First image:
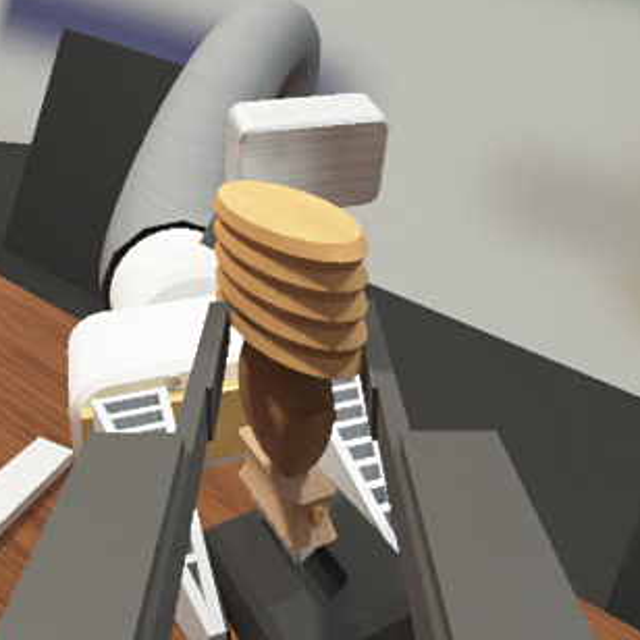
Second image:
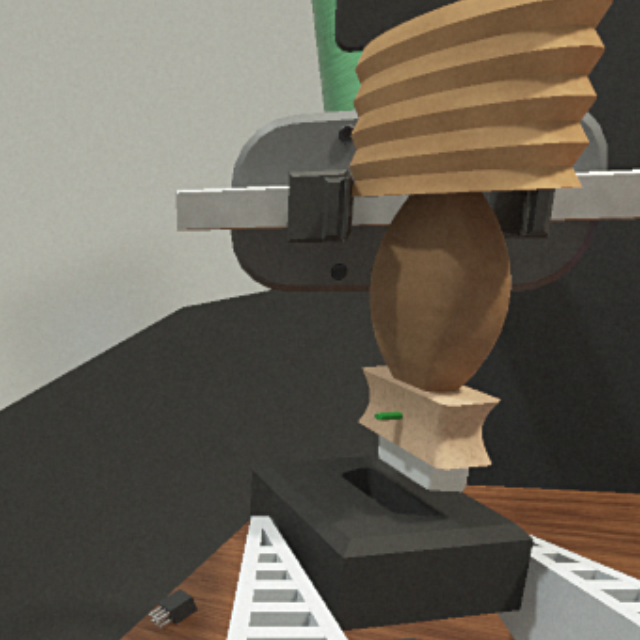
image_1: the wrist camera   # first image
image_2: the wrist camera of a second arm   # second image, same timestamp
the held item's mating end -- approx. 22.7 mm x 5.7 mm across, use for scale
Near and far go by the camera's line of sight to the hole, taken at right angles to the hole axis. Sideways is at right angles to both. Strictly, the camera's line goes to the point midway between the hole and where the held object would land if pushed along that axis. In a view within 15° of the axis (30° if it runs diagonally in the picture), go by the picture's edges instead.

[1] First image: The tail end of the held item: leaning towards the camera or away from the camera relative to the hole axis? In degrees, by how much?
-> Away, 1°

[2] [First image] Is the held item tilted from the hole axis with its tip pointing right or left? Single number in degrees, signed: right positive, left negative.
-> -1

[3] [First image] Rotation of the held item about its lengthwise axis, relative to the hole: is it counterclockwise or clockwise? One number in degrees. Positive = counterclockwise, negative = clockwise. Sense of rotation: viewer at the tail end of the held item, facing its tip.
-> -1

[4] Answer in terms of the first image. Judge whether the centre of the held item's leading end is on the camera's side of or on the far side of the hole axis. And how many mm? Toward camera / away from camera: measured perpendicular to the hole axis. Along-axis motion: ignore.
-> Far side, 2.0 mm

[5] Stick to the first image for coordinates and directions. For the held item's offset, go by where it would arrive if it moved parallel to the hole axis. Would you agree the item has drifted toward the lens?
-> No

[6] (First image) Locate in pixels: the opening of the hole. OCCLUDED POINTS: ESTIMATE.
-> (308, 553)

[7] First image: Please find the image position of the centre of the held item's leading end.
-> (285, 527)

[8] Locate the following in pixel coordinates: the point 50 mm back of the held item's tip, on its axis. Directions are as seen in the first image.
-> (283, 313)

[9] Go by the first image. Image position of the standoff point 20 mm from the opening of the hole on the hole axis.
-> (306, 472)

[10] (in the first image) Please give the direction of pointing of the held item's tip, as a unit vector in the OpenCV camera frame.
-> [0.01, 0.98, 0.19]

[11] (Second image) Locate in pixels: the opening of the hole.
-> (383, 490)

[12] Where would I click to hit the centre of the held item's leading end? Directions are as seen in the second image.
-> (415, 471)

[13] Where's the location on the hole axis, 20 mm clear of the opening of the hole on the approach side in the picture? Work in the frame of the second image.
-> (395, 389)

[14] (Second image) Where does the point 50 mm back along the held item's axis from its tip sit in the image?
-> (445, 183)

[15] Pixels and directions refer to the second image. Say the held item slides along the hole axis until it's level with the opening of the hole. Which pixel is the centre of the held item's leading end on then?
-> (412, 497)

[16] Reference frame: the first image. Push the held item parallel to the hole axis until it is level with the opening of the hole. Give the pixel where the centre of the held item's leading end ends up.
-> (285, 547)

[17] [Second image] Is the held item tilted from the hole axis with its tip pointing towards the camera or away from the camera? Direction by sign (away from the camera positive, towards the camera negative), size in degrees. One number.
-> 1
